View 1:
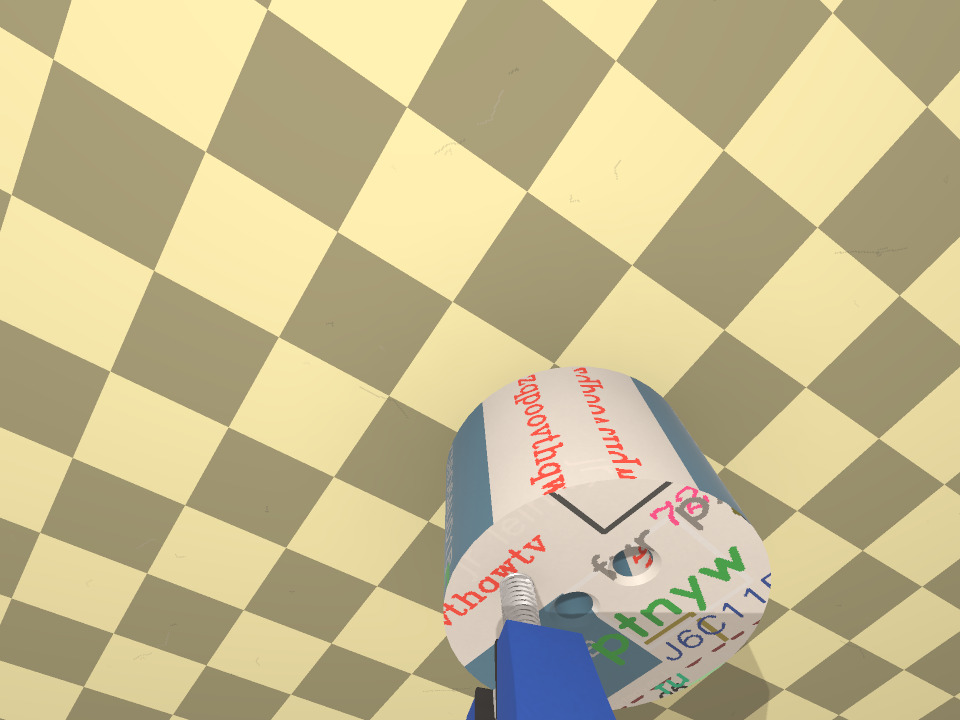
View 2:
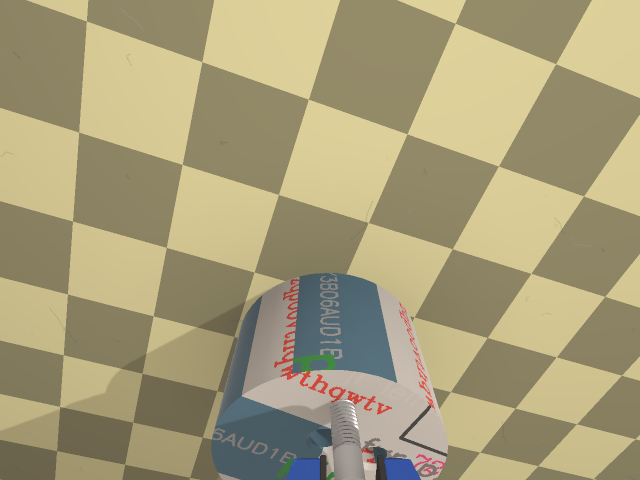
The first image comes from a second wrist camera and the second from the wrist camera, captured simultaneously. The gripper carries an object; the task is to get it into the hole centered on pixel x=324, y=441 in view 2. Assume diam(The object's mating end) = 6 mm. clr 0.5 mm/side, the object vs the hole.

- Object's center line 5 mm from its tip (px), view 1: (519, 608)
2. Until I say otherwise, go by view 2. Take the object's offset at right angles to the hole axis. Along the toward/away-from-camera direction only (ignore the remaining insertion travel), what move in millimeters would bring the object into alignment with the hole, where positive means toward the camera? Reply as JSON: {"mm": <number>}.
{"mm": -12}
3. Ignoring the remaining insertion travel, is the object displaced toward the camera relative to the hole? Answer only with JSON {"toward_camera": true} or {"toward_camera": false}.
{"toward_camera": true}
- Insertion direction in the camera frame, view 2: [0.00, -0.47, 0.88]
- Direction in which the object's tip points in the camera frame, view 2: [-0.03, -0.46, 0.89]
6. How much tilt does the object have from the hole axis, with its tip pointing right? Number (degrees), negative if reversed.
-2
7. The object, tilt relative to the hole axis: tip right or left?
Left
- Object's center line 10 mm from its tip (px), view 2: (346, 447)
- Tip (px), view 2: (342, 407)
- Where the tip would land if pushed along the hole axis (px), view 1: (516, 583)
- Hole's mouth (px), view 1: (574, 610)
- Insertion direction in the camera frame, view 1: [-0.04, -0.44, 0.90]
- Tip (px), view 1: (516, 584)
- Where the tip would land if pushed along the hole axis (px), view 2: (342, 406)
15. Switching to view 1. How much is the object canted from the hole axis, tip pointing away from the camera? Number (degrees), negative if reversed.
2
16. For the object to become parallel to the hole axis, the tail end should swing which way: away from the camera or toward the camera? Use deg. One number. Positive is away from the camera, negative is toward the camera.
2
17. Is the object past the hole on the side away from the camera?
No
